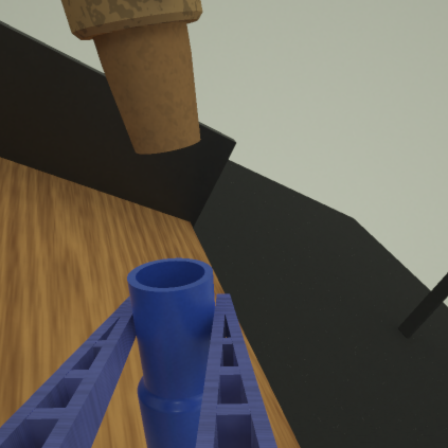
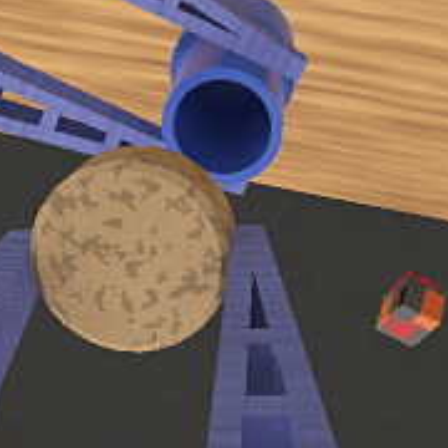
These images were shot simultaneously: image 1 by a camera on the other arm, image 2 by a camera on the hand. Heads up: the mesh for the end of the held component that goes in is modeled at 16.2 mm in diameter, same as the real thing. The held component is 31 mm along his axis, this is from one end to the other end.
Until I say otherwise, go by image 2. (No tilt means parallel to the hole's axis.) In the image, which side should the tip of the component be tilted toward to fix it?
Left
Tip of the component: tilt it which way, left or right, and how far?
3.5° to the left
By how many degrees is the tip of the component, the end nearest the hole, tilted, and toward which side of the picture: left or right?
3.5° to the right
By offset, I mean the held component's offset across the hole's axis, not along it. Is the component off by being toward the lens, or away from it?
Away from the lens, 2.4 mm.
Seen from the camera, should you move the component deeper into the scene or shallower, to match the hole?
Shallower
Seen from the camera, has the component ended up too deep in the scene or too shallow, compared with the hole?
Too deep
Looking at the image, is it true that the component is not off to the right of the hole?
Yes
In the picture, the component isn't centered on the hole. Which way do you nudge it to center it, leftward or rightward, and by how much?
Rightward, 5.6 mm
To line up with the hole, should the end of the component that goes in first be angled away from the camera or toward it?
toward
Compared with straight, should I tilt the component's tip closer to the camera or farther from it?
Closer to the camera.
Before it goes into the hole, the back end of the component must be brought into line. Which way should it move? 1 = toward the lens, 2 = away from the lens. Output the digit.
2
